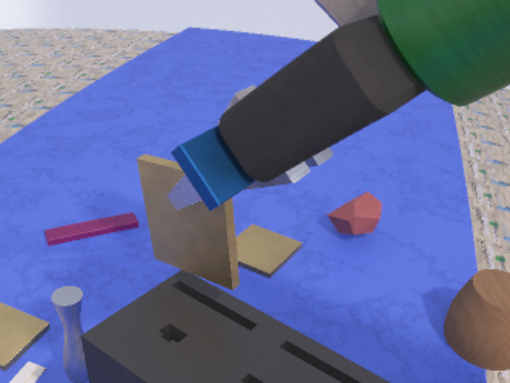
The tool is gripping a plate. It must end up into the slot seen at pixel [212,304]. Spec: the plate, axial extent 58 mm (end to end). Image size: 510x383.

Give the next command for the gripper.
Tilt the plate's rear end 7° right, pivoting on its leading end. Move the plate 9.0 mm right and 12.2 mm towards the camera. Then guide it straight in.

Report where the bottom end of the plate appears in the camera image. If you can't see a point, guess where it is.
(195, 271)

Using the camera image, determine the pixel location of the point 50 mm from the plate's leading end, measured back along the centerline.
(182, 181)

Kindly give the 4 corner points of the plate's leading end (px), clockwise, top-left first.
(154, 259), (161, 254), (239, 284), (232, 290)

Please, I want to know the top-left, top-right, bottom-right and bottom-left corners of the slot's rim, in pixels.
(170, 285), (178, 280), (258, 324), (250, 330)

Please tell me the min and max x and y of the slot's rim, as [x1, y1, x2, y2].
[170, 280, 258, 330]

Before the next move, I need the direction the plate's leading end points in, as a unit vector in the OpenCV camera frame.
[0.08, 0.74, 0.67]

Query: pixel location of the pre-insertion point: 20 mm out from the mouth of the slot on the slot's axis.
(213, 271)

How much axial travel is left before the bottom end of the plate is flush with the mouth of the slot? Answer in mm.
10.9 mm

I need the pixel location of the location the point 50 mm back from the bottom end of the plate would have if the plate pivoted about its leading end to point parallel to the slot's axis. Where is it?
(196, 181)

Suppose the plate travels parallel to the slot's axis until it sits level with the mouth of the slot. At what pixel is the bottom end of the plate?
(195, 288)

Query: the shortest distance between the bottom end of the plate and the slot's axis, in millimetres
15.1 mm
